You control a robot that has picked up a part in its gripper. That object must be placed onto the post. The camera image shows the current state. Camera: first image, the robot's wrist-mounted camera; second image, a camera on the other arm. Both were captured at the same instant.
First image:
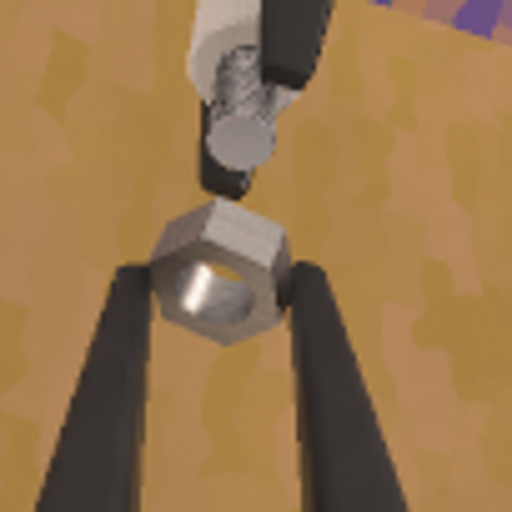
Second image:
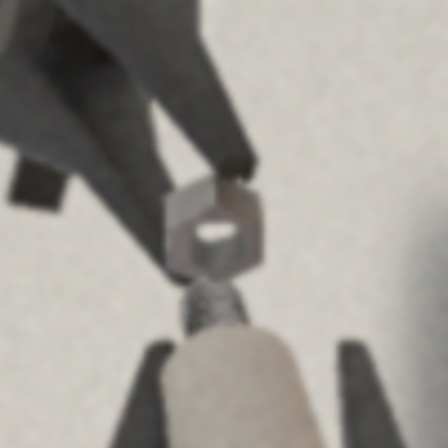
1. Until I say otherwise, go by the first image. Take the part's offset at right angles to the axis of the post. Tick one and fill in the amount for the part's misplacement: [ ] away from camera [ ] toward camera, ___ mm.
Away from camera, 3 mm
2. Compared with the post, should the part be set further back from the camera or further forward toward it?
Further forward
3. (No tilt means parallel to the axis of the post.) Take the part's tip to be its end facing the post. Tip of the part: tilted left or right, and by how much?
Right by 11°
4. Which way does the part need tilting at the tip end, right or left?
Left
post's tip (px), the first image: (240, 144)
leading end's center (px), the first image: (231, 251)
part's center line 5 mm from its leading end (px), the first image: (218, 282)
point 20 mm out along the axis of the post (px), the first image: (228, 261)
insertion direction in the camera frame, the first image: [0.06, -0.66, 0.75]
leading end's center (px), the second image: (216, 247)
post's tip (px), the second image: (210, 304)
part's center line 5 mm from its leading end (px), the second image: (213, 223)
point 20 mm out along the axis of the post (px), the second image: (191, 225)
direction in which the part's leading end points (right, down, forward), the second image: [0.11, 0.71, -0.70]
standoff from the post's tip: 15 mm
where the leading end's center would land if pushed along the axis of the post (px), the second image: (233, 308)
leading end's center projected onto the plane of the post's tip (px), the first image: (239, 164)
